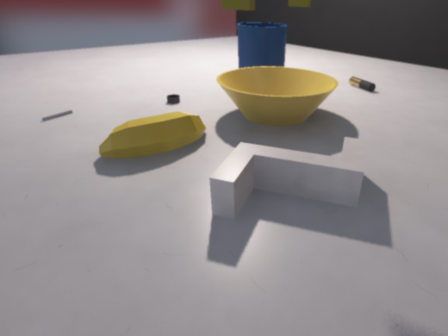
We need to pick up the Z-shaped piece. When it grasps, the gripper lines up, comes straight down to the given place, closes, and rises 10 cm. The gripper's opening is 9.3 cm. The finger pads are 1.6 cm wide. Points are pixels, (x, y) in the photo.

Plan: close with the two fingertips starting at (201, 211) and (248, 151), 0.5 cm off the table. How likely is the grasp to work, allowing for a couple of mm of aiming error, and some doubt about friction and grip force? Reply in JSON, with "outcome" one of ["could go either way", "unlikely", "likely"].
{"outcome": "could go either way"}
